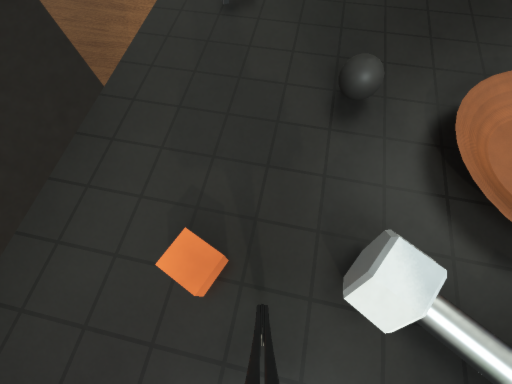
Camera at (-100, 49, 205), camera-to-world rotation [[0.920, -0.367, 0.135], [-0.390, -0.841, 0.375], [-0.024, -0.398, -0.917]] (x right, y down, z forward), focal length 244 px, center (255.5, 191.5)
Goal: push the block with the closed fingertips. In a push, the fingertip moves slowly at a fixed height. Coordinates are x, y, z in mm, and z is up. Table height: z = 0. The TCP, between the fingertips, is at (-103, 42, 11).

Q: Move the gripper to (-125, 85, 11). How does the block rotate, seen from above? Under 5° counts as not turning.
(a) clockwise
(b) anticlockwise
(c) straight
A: b

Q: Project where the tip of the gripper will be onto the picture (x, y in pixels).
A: (213, 265)
